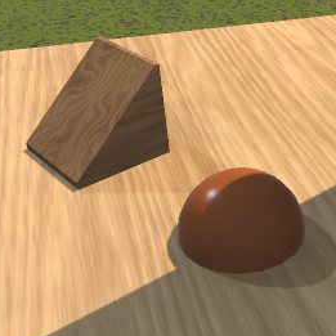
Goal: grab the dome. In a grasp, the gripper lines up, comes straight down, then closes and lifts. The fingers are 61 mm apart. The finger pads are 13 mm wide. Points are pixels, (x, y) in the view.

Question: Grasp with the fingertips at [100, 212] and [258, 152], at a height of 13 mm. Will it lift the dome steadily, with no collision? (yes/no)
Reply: no
